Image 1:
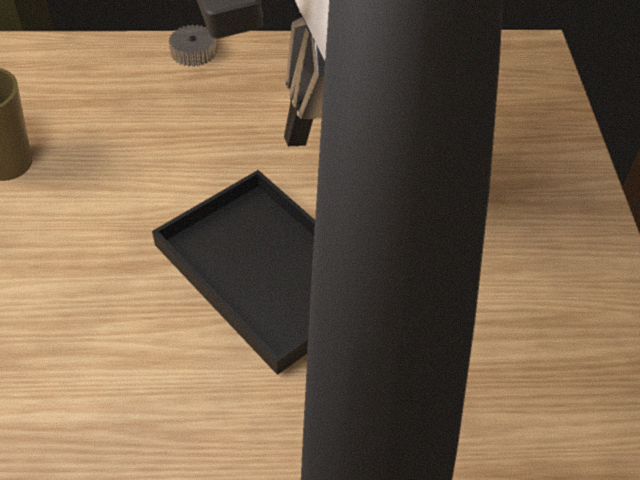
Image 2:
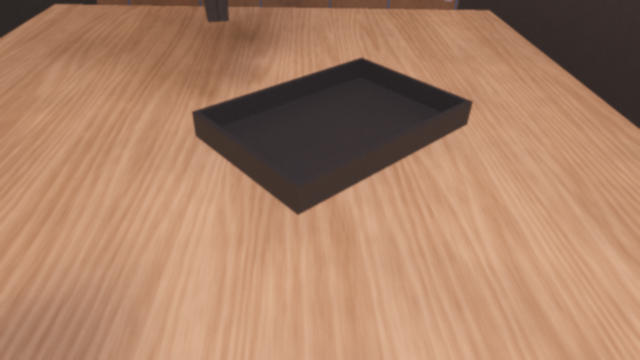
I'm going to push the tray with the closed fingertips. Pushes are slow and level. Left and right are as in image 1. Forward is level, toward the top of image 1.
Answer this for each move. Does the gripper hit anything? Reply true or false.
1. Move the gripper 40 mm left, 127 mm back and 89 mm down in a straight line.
true
